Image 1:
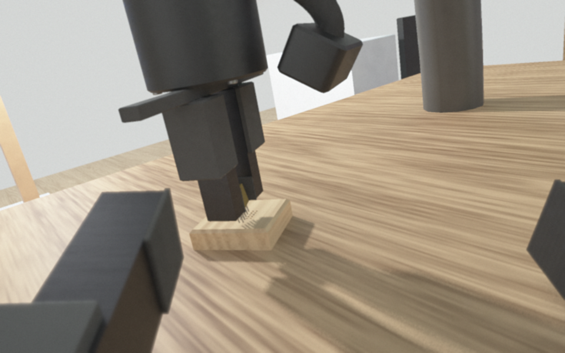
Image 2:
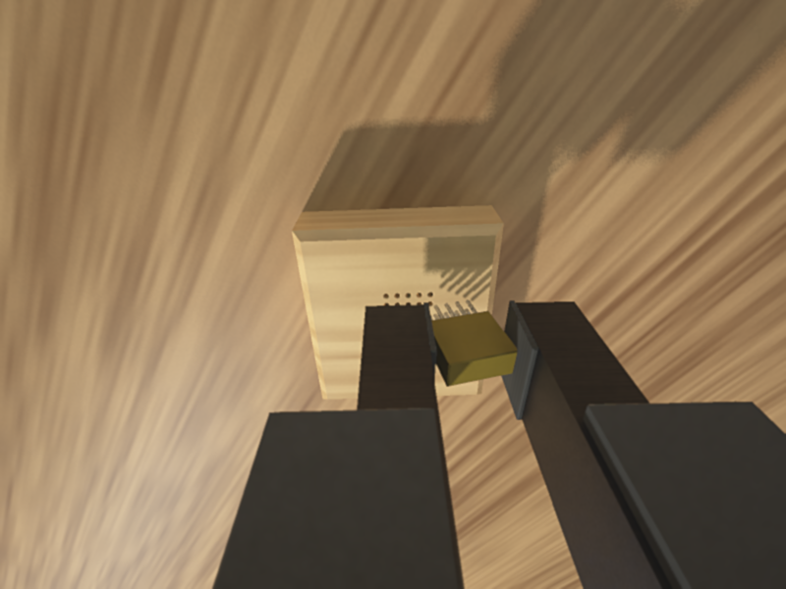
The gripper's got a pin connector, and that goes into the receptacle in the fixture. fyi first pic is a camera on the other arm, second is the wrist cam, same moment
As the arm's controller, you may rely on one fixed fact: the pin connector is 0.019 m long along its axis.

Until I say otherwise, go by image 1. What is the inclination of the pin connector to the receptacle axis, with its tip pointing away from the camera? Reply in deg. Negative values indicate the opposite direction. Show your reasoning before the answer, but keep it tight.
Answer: If it were straight, the pin connector would be seen about 67° from end-on
It's seen about 57° from end-on
Its rear end leans 67 - 57 = 10° towards the camera, so its tip points away from the camera
Final answer: 10
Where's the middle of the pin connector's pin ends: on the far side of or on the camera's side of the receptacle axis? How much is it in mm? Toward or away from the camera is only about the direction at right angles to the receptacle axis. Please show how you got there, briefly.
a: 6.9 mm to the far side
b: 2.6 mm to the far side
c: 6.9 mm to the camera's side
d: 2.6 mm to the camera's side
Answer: Image 1: tip at (244, 217), receptacle at (251, 214)
Image 2: tip at (446, 309), receptacle at (408, 300)
Let g be the gap along the axis, d the offset away from image 1's camera, and s the offset to the right in image 1
s ≈ -4.8 mm
In image 1 it looks -0.4 mm out along the axis: 0.92 g + 0.39 d = -0.4
In image 2 it looks 8.3 mm across the axis (right is positive): -0.92 d - 0.4 s = 8.3
Solving: g = 2.5 mm, d = -6.9 mm
Final answer: c
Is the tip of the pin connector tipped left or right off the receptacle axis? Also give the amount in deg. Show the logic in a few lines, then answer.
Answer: Tip at (244, 217)
10 mm back along its center line: (238, 203)
If it were straight, that would be at (240, 201)
The difference has a component of 2.5 px left
At about 1.72 px/mm, that's 2.5 / 1.72 = 1.5 mm
Its rear end leans asin(1.5 / 10) = 9° that way, so its tip points right
Final answer: right, 9°
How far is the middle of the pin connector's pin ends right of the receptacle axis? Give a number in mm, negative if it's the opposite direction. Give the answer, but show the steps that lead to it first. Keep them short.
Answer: Tip at (244, 217), receptacle at (251, 214)
Gap along the axis ≈ 2.6 mm
Pushed straight in, it lands at (245, 220)
Its miss has a component of 7.9 px left
Scale that way ≈ 1.65 px/mm
Offset = 7.9 / 1.65 = 4.8 mm
Final answer: -4.8
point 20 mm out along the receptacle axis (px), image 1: (245, 184)
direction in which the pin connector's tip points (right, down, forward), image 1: [0.28, 0.82, 0.50]
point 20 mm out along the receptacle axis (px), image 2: (413, 358)
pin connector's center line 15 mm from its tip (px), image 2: (473, 353)
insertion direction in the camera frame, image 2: [-0.01, -0.54, 0.84]
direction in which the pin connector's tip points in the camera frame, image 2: [-0.25, -0.55, 0.80]
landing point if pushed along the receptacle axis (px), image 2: (444, 302)
